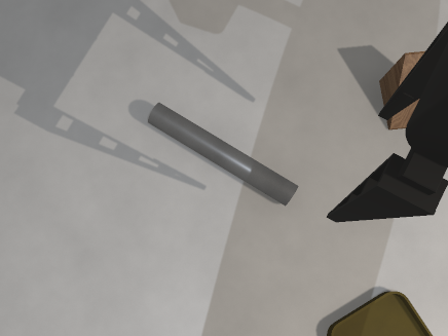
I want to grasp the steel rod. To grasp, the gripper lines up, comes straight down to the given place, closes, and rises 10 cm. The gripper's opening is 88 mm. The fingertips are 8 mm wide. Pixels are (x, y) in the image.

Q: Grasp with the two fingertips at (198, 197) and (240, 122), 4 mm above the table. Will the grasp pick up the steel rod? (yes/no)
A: yes
